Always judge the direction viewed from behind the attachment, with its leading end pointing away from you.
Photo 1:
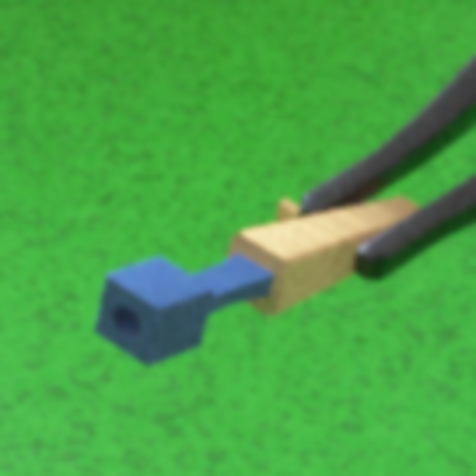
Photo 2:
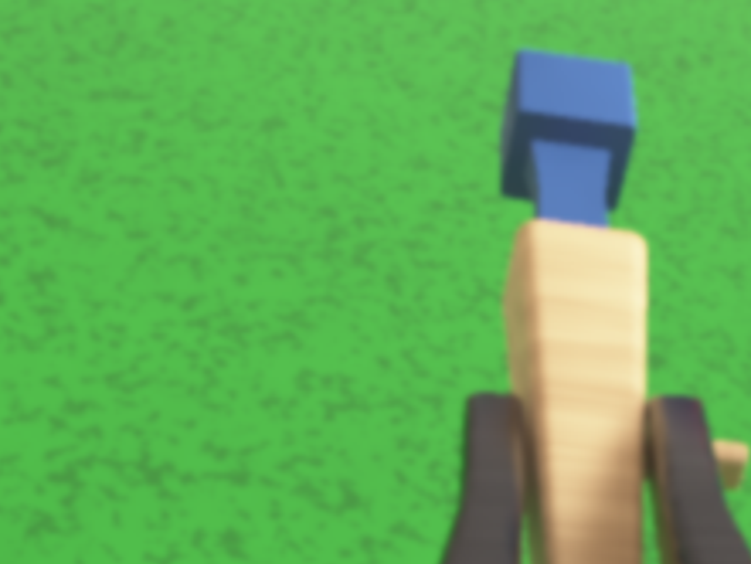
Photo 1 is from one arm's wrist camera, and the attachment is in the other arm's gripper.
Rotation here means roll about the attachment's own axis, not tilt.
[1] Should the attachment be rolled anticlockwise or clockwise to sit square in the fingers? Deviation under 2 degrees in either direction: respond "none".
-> anticlockwise
